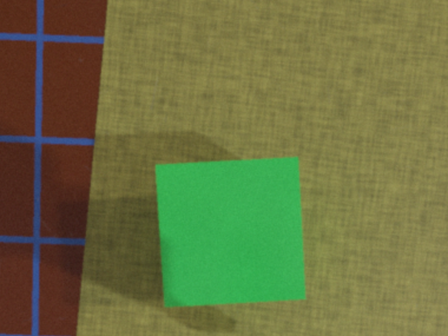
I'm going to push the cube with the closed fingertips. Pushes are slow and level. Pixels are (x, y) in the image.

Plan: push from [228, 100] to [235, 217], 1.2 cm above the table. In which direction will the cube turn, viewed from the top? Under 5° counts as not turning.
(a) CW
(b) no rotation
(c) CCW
b

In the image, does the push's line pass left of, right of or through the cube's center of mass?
Through it

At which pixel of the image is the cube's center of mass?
[235, 236]

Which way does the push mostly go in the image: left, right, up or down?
down
